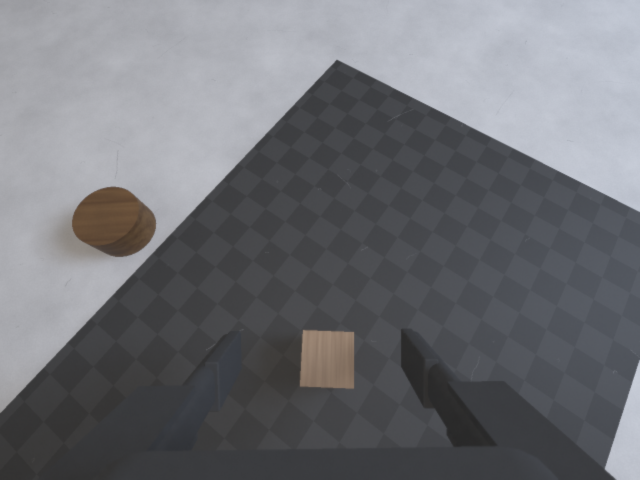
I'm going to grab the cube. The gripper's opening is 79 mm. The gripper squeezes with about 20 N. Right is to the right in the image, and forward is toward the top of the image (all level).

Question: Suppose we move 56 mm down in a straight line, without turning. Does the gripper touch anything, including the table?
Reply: Yes.
